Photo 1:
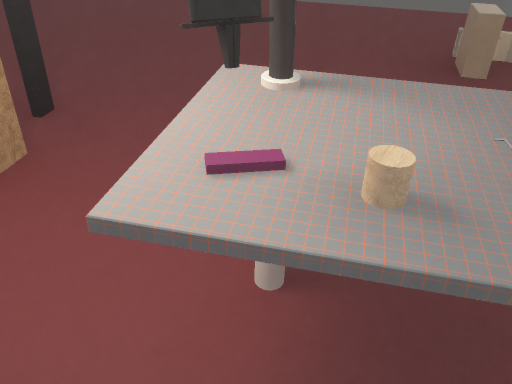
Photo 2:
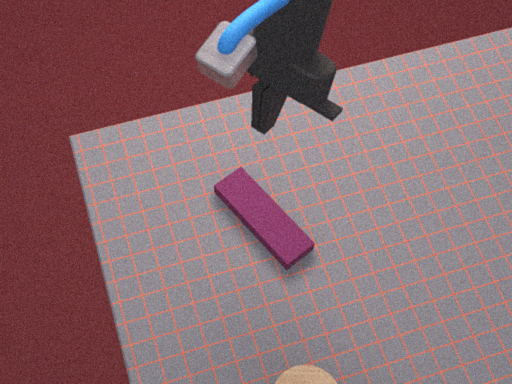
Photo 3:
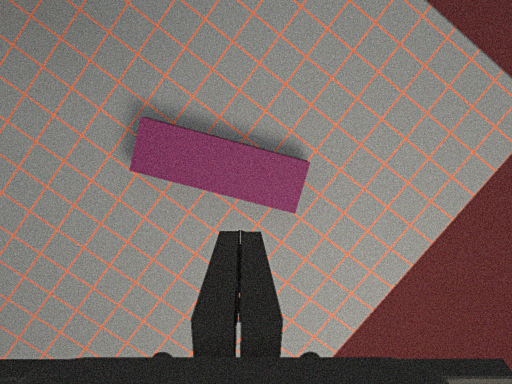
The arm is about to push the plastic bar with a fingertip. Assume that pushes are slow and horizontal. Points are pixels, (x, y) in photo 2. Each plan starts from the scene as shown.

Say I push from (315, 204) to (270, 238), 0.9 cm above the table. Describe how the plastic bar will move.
It slides, and turns clockwise by about 30° (seen from above).

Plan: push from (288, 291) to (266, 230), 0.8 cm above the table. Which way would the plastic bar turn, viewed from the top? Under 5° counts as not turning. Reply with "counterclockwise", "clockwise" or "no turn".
counterclockwise

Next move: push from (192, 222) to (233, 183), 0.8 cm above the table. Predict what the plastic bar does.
It slides, and turns clockwise by about 25° (seen from above).

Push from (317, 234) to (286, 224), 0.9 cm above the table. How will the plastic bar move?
It slides, and turns clockwise by about 15° (seen from above).

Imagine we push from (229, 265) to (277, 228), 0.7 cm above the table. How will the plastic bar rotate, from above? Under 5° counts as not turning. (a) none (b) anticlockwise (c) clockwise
b

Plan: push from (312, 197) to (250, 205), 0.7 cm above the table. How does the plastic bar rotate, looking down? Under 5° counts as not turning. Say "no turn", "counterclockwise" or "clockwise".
counterclockwise

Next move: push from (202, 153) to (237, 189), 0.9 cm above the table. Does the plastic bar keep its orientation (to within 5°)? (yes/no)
yes

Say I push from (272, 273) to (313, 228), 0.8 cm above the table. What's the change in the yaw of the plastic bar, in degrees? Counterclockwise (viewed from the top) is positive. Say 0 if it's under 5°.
47

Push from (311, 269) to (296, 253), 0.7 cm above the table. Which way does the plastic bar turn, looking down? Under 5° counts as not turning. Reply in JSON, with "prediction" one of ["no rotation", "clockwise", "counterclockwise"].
{"prediction": "no rotation"}
